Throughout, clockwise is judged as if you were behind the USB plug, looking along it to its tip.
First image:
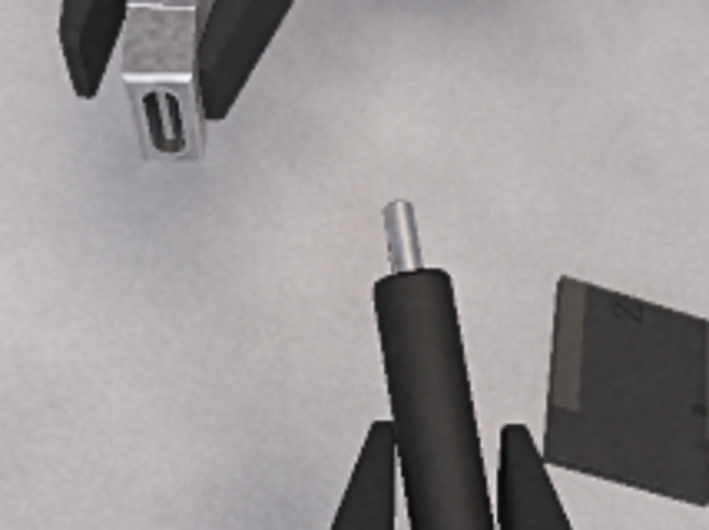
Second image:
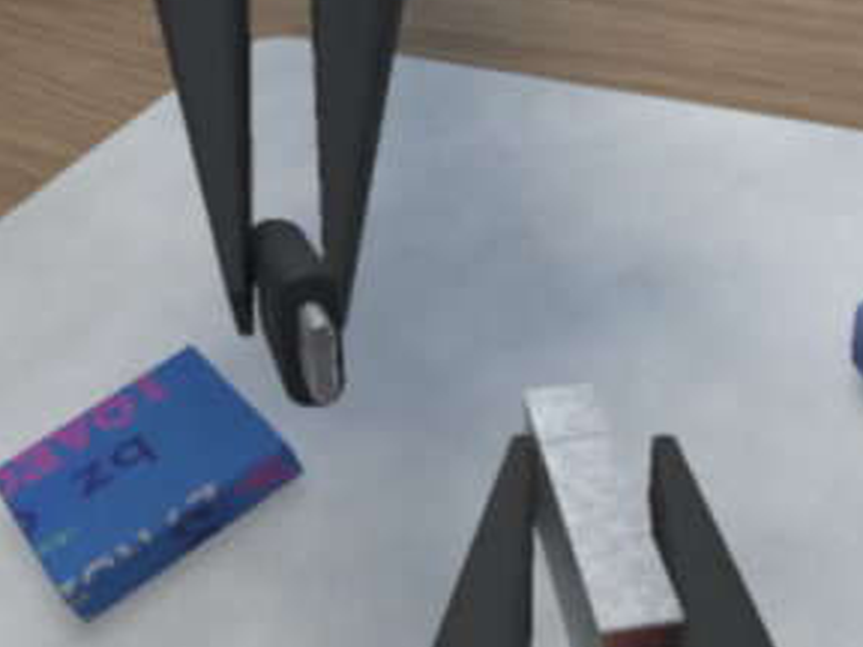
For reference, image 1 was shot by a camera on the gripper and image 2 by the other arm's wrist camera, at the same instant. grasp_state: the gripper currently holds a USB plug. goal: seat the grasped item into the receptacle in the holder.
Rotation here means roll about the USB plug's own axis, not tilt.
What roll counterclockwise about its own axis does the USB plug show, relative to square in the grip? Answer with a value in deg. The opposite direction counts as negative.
1.4
